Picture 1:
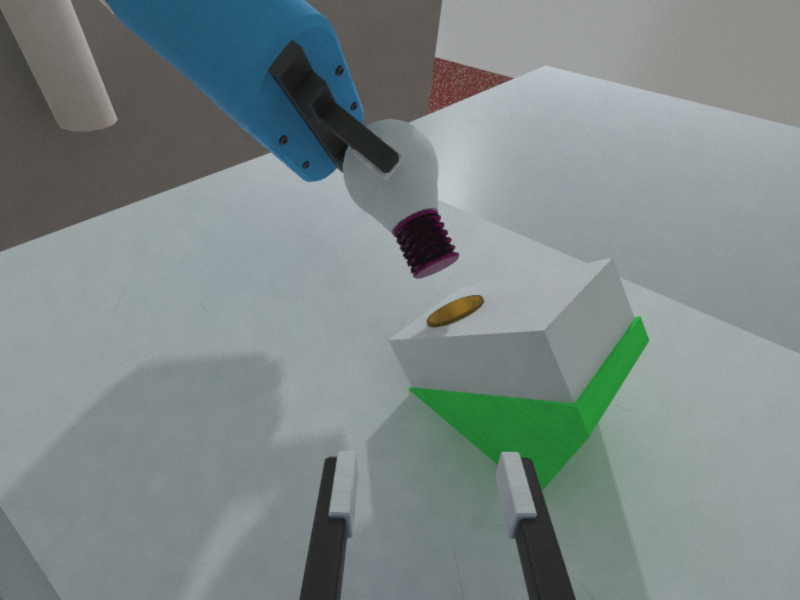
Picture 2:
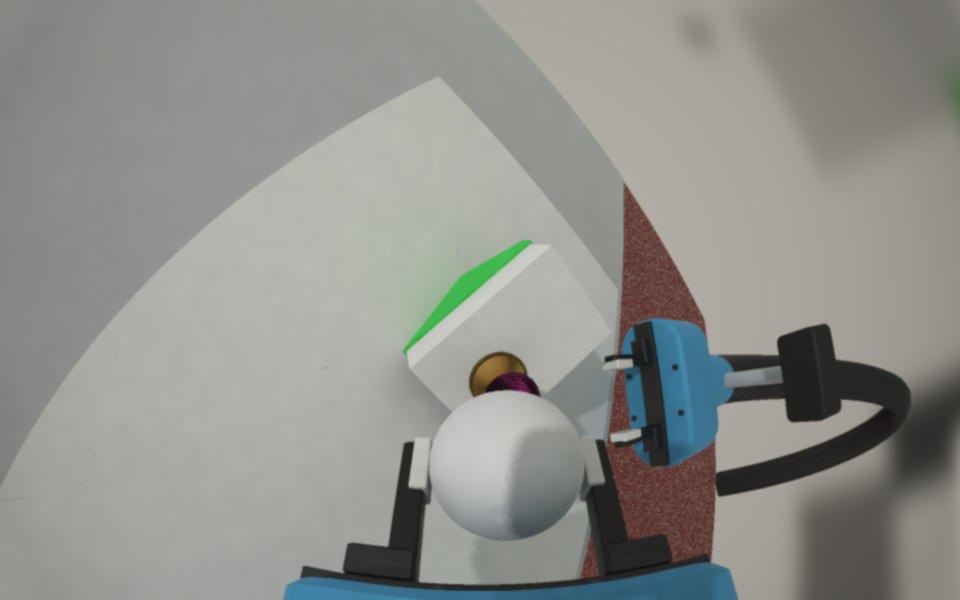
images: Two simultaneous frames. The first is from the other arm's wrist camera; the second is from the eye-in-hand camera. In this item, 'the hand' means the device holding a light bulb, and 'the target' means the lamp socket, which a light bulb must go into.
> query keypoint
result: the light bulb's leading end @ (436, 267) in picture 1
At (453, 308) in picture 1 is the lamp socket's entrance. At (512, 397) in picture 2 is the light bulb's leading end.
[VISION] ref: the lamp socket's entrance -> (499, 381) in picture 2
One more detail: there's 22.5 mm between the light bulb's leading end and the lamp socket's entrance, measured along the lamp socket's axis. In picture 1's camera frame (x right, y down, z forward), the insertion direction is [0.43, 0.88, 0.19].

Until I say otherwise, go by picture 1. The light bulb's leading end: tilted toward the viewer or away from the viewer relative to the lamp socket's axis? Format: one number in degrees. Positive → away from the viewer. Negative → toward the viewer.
-20

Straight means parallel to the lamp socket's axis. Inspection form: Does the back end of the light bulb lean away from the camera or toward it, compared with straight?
The back end leans 20° away from the camera.

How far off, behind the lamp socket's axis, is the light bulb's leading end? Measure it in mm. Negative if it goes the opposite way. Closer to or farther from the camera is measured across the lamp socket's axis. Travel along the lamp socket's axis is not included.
+0.3

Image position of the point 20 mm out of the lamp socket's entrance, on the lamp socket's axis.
(437, 273)

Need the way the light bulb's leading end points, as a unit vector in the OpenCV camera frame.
[0.41, 0.90, -0.16]

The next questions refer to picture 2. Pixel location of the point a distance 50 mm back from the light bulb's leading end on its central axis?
(507, 455)

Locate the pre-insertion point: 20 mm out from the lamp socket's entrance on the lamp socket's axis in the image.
(511, 396)

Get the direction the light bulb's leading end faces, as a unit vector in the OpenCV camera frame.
[0.11, -0.15, 0.98]

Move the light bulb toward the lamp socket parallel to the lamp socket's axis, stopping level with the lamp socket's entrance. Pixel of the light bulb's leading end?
(498, 380)

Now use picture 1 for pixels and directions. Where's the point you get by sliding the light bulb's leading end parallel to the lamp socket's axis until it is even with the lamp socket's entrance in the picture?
(455, 307)

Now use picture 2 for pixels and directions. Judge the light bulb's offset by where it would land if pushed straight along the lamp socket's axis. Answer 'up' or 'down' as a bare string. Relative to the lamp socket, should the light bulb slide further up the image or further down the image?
down

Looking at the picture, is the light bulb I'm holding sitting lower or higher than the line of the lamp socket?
higher
